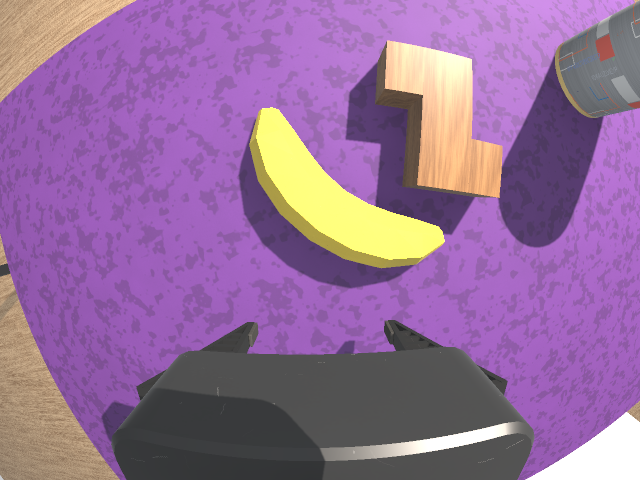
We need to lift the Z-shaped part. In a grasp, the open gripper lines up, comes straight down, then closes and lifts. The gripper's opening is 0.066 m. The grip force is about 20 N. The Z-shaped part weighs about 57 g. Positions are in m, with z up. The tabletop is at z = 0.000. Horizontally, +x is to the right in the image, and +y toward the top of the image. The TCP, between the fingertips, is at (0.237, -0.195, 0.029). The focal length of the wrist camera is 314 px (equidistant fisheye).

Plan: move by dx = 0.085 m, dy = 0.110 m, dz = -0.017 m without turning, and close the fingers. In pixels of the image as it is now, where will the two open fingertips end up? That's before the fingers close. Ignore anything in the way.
(414, 122) and (512, 132)

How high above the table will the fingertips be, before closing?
0.012 m

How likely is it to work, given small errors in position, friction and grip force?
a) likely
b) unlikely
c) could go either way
c

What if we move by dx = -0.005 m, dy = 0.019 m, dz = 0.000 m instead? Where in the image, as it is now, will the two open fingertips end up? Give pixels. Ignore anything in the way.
(247, 292) and (377, 291)

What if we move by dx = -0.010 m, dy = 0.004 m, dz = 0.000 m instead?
(239, 319) and (365, 318)

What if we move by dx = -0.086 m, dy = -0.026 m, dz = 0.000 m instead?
(129, 355) and (226, 365)
